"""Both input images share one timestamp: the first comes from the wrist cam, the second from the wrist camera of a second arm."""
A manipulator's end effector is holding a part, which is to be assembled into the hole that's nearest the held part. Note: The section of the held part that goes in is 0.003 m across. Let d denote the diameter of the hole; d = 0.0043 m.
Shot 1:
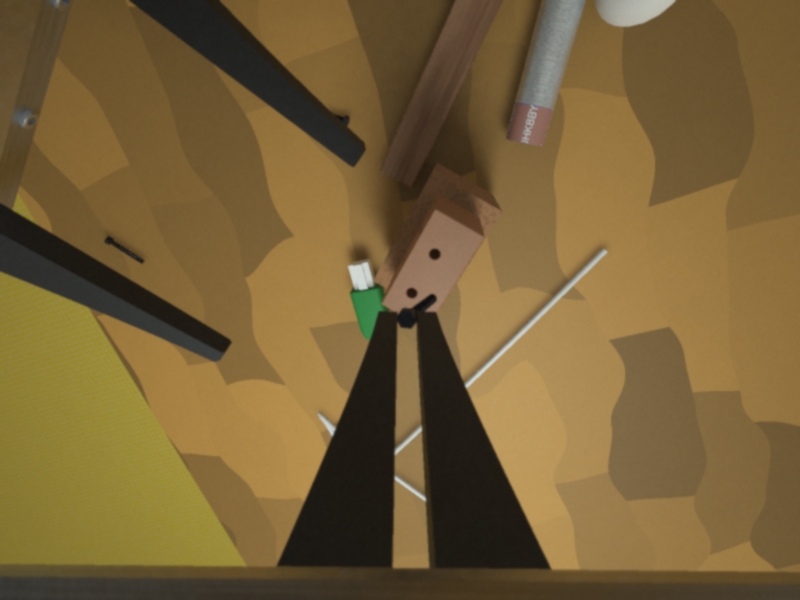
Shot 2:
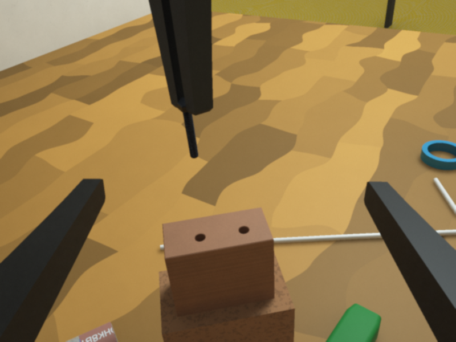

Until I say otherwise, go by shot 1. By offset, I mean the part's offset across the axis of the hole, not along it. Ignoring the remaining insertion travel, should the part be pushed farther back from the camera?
No.

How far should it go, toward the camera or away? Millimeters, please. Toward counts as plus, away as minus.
+3.1 mm

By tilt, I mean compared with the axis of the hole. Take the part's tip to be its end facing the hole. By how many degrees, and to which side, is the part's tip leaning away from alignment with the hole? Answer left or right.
13 degrees, right

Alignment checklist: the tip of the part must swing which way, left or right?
left

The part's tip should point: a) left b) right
a

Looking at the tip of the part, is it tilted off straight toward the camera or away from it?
Away

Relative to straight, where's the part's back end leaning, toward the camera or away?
It's leaning toward the camera.

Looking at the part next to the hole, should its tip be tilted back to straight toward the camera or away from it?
Its tip should be tilted back toward the camera.

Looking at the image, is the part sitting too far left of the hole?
No

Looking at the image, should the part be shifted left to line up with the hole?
Yes

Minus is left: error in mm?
1.4 mm
